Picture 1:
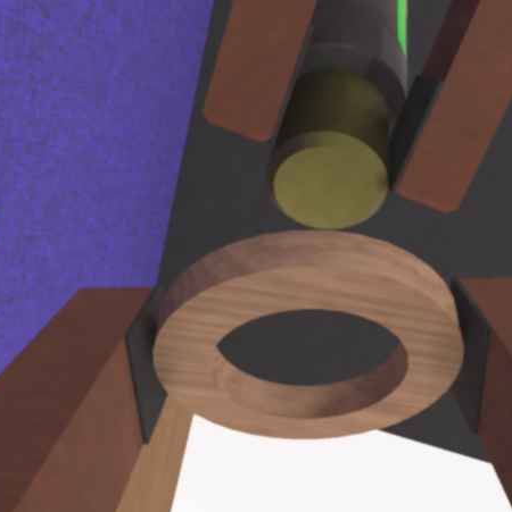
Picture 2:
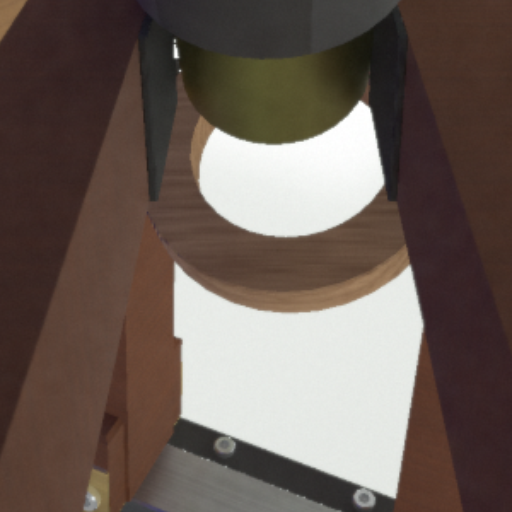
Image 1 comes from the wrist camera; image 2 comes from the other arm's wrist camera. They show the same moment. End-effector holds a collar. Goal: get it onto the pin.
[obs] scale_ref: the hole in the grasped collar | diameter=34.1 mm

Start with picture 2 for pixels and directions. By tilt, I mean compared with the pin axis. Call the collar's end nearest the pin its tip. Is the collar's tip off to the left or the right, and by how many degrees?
The left, 6°
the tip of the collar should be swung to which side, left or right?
right
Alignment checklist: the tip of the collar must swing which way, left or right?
right
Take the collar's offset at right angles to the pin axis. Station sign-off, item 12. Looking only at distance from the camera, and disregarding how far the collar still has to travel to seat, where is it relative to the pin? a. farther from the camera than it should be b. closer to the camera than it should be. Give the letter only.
a
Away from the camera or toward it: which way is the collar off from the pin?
away
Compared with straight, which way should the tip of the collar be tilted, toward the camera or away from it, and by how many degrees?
Toward the camera, 3°
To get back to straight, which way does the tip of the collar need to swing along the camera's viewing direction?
Toward the camera
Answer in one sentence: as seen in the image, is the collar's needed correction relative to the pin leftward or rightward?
Its needed correction is leftward.
